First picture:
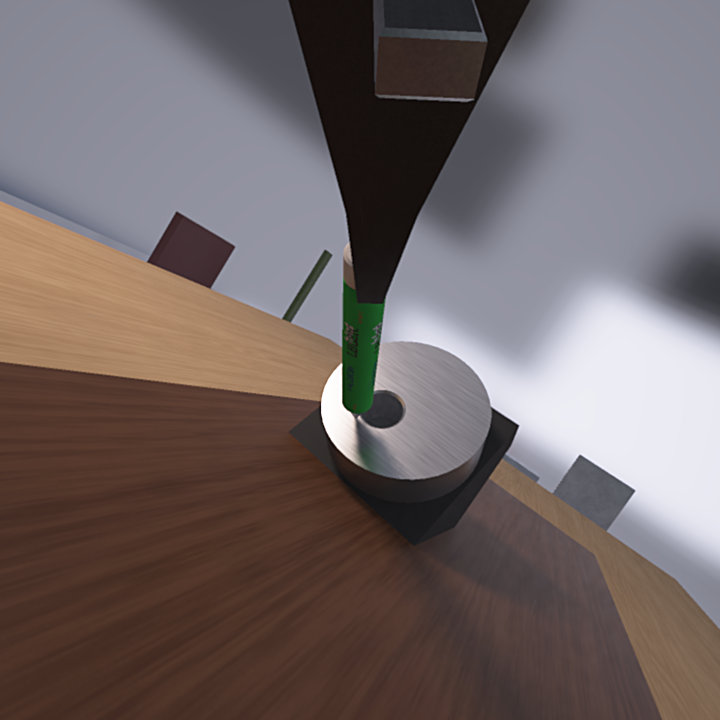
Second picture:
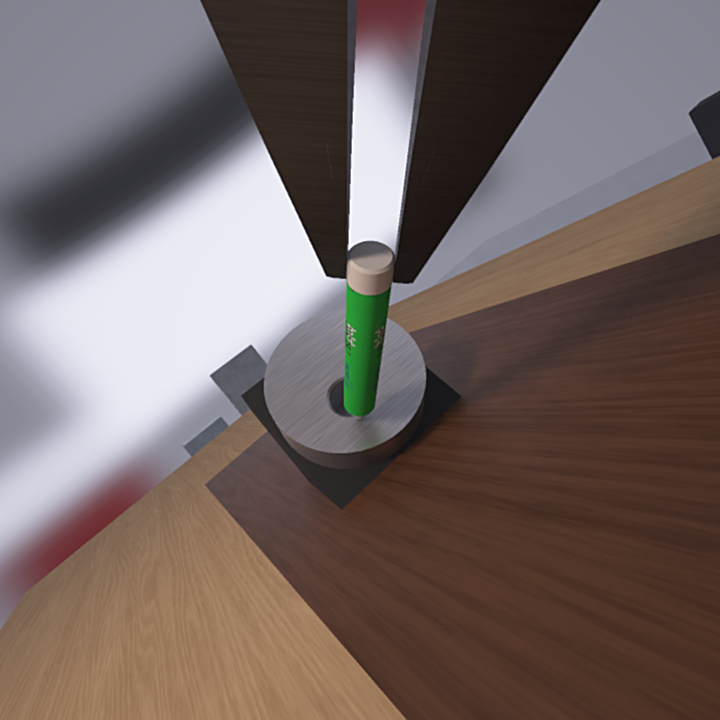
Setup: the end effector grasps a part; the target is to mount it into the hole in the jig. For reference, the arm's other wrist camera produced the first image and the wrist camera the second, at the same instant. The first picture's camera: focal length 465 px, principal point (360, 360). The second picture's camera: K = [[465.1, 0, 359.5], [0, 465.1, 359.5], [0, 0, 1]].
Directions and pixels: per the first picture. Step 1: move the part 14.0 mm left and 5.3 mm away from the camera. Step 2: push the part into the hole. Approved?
Not yet. That move goes the wrong way. Swing the part's tail end 4° left and 7° away from the camera, pivoting on its leading end. Shift the part 14.0 mm right and 5.3 mm away from the camera. Then guide it straight in.
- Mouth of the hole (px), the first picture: (381, 408)
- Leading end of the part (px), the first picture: (355, 417)
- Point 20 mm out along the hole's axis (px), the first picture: (382, 385)
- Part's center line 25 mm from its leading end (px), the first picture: (357, 393)
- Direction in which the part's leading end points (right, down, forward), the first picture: [-0.04, 0.56, 0.82]
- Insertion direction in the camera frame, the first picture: [0.03, 0.66, 0.75]
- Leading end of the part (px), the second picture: (358, 419)
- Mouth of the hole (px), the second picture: (349, 395)
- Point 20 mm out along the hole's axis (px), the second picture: (345, 378)
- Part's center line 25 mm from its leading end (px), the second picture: (360, 395)
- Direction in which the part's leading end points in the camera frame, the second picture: [-0.04, 0.56, 0.82]
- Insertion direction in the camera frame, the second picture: [0.08, 0.51, 0.86]
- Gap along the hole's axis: 0.3 mm
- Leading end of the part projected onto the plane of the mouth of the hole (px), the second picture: (358, 420)
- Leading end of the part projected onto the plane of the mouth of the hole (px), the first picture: (355, 417)
